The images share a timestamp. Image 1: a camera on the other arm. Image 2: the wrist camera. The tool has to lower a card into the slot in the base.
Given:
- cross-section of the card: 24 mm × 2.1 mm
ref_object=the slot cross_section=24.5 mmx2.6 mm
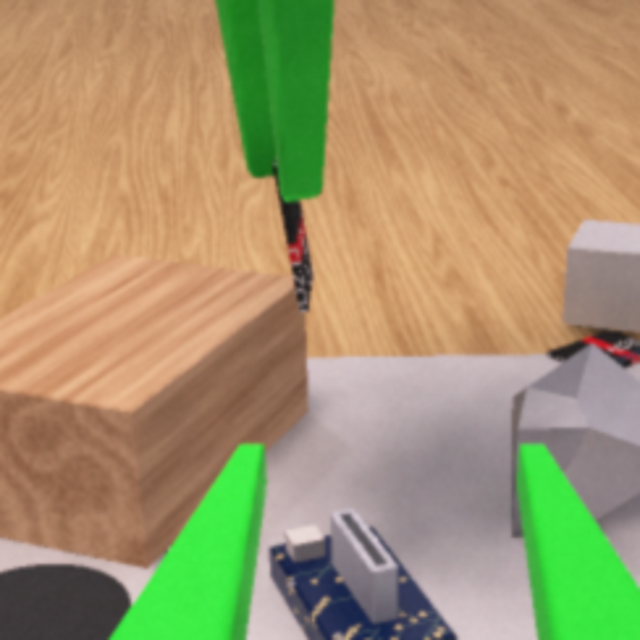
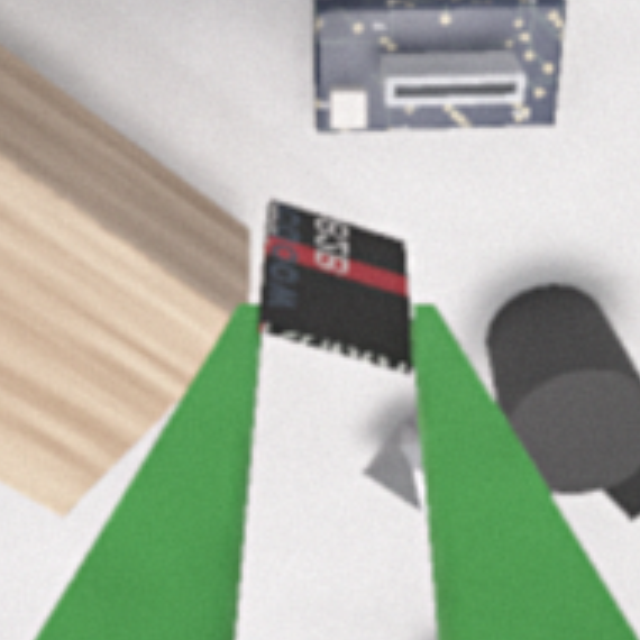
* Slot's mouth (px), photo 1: [362, 538]
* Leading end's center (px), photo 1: [306, 293]
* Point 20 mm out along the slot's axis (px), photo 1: [361, 459]
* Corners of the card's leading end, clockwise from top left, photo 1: [304, 276], [313, 275], [308, 311], [299, 312]
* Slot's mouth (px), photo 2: [455, 90]
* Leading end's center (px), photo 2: [336, 223]
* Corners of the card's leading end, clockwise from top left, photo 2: [270, 196], [405, 239], [401, 249], [266, 206]
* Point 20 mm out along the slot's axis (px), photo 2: [470, 130]
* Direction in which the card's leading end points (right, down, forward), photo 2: [0.00, -0.65, 0.76]
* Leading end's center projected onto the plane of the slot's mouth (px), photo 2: [323, 108]
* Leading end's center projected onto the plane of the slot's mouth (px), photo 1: [313, 488]
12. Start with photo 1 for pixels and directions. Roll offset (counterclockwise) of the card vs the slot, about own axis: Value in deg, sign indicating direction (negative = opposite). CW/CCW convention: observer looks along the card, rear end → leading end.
-21.2
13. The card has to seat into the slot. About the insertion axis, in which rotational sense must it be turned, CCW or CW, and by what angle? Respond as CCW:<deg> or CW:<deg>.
CCW:21.2
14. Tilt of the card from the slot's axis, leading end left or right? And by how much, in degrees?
Right, 8.0°
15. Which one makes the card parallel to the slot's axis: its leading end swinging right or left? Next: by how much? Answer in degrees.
Left, 8.0°
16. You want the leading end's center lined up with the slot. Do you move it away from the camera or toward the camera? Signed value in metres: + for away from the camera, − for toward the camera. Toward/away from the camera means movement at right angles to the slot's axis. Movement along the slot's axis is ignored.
-0.0242
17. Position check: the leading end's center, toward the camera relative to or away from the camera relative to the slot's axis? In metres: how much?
Away, 0.0242 m
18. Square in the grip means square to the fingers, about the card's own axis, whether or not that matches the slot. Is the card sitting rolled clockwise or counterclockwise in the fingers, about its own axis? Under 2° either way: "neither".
Clockwise
